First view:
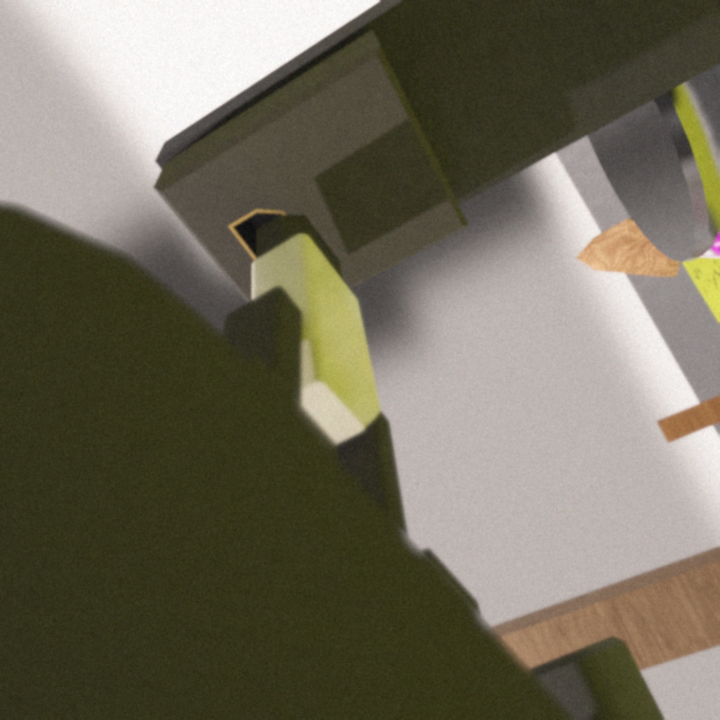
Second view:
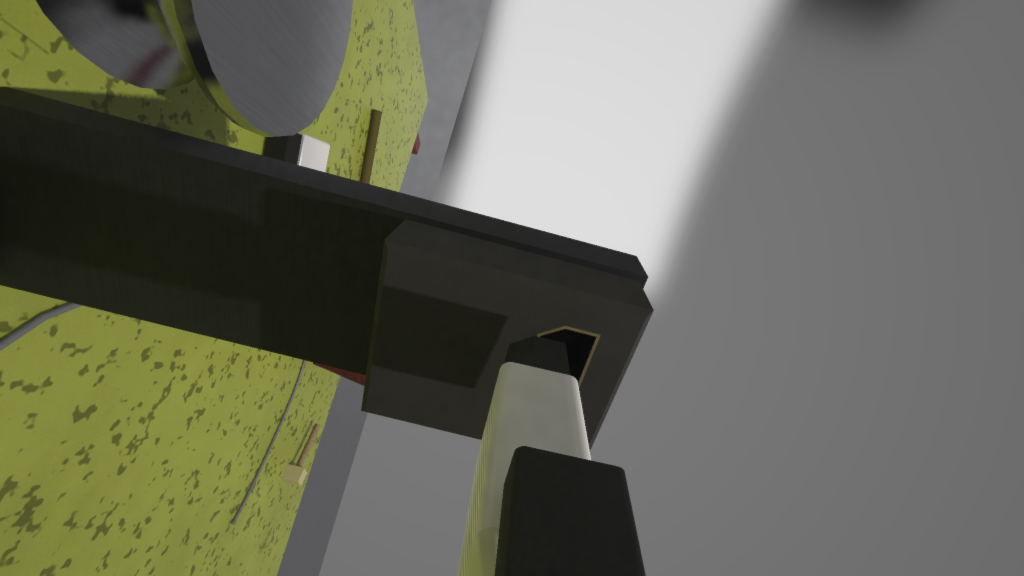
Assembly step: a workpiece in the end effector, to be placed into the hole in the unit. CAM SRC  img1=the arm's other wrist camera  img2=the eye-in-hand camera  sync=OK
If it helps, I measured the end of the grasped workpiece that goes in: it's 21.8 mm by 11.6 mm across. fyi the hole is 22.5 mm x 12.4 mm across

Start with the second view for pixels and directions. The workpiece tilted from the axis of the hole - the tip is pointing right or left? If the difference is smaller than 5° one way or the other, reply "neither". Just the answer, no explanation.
neither
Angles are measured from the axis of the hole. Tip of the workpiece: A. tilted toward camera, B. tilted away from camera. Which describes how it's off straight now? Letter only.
B
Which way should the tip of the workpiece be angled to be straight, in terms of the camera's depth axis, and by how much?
Toward the camera, 5°
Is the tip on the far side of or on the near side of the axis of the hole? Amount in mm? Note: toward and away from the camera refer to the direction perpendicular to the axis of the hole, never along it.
Near side, 2.1 mm
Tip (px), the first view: (302, 250)
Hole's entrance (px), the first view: (278, 249)
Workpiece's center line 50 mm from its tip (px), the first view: (318, 393)
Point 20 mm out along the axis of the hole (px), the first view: (276, 290)
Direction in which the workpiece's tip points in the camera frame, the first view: [-0.12, -0.66, 0.74]
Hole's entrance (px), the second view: (556, 369)
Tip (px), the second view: (527, 379)
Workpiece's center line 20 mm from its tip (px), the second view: (525, 439)
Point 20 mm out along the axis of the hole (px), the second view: (559, 429)
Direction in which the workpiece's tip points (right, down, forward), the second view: [0.05, -0.34, 0.94]
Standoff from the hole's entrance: 6.9 mm
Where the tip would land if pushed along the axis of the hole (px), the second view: (527, 361)
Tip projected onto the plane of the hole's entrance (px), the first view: (302, 237)
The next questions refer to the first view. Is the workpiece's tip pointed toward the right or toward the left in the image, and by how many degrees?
Toward the left, 3°
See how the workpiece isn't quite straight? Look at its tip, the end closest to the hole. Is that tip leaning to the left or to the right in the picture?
Left
